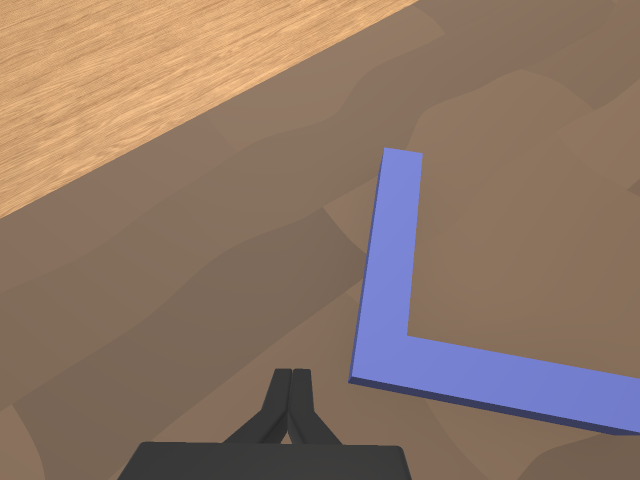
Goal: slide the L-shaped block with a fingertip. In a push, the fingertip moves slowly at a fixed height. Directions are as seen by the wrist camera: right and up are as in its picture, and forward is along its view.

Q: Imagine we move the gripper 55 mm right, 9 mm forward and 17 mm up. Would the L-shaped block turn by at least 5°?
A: Yes.
